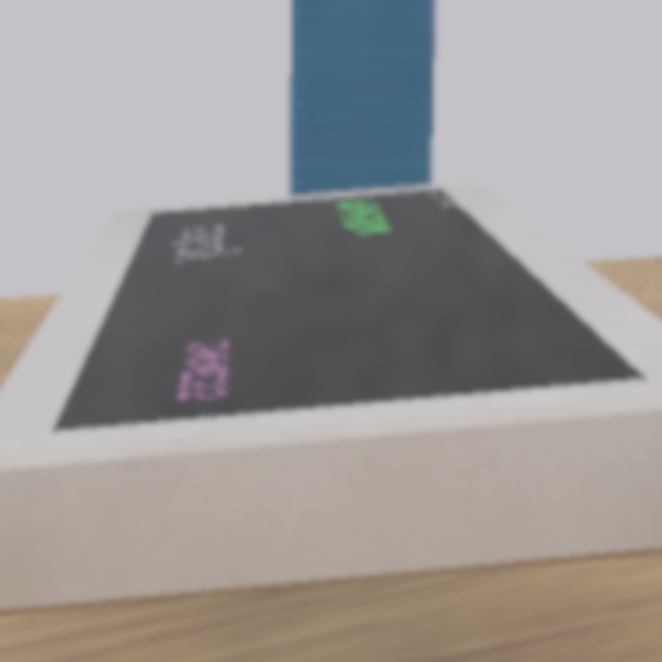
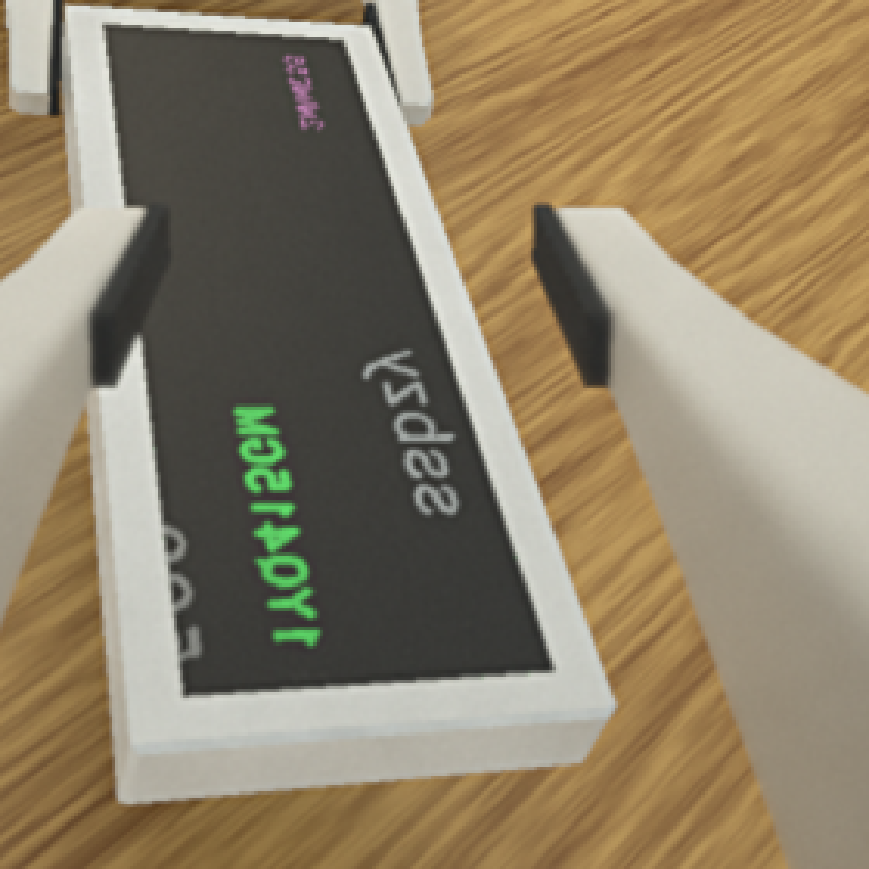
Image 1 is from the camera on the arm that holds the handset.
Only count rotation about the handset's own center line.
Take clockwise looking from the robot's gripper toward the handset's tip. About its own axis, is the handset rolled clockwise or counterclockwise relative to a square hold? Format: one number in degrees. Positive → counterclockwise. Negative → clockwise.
4
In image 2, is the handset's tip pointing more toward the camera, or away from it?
Toward
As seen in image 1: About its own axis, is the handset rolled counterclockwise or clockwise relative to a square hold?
Counterclockwise
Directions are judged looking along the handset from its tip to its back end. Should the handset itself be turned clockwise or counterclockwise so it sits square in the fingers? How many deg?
Counterclockwise, 4°
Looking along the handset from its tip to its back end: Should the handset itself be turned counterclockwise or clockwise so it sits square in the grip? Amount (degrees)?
Counterclockwise, 4°
